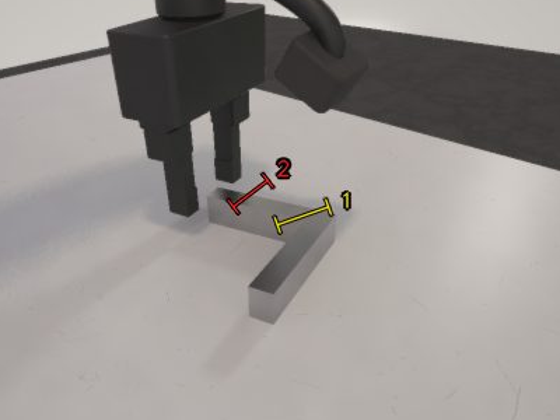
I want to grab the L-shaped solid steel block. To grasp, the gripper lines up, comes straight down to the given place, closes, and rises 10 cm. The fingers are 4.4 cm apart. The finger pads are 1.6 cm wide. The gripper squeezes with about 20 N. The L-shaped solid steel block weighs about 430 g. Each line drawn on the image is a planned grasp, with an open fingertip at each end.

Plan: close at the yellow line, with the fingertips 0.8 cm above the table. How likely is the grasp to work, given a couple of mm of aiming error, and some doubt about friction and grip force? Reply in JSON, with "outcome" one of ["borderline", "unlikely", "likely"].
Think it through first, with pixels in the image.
Open fingertips: [277, 224] and [328, 206]
Way in: a finger hits the L-shaped solid steel block at [275, 208].
Answer: {"outcome": "unlikely"}
